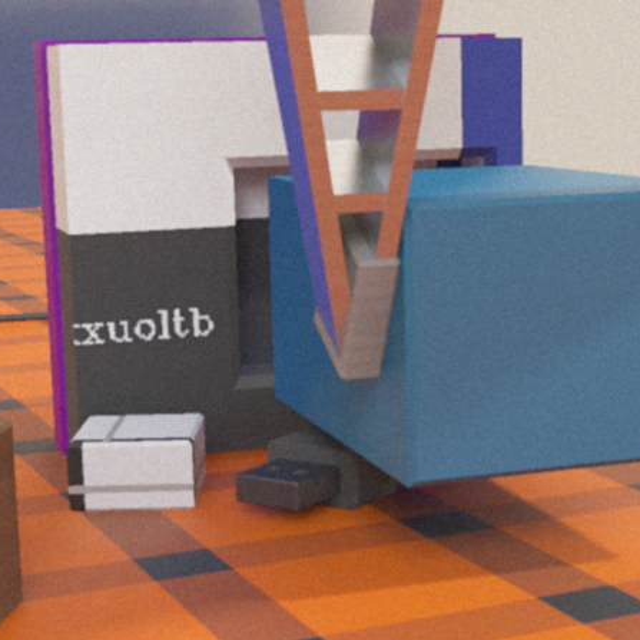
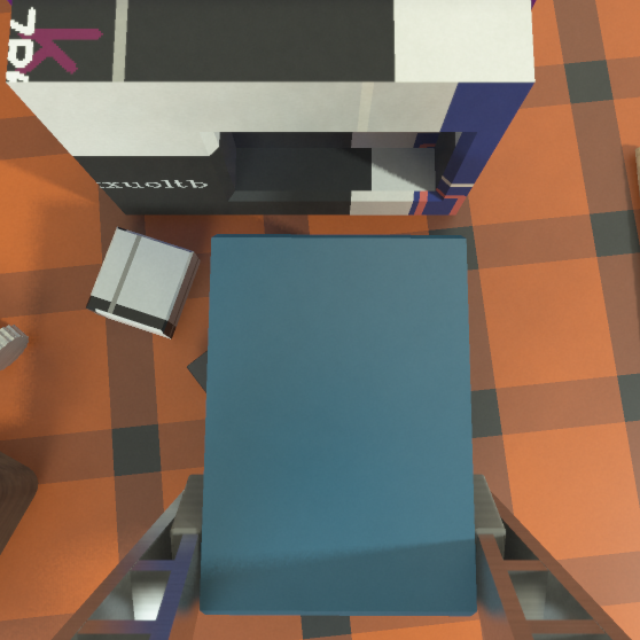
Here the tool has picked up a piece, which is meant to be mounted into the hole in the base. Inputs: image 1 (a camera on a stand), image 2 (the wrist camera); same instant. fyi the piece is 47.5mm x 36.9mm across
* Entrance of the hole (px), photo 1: (367, 266)
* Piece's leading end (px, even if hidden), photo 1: (403, 278)
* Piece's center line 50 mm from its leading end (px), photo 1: (522, 317)
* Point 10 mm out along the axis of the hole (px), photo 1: (385, 272)
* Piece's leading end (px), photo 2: (337, 256)
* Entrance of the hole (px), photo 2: (336, 171)
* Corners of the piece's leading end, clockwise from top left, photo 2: (217, 233), (460, 235), (433, 275), (238, 274)
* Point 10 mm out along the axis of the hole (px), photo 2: (336, 216)
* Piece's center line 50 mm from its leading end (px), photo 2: (336, 500)
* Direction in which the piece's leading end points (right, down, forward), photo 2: [0.00, -0.99, 0.17]
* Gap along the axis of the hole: 18.9 mm
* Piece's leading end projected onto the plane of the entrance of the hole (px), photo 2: (336, 171)
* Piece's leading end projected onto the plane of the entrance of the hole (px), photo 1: (367, 266)
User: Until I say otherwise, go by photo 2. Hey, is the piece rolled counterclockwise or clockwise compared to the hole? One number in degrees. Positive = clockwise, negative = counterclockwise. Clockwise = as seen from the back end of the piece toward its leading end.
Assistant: 0
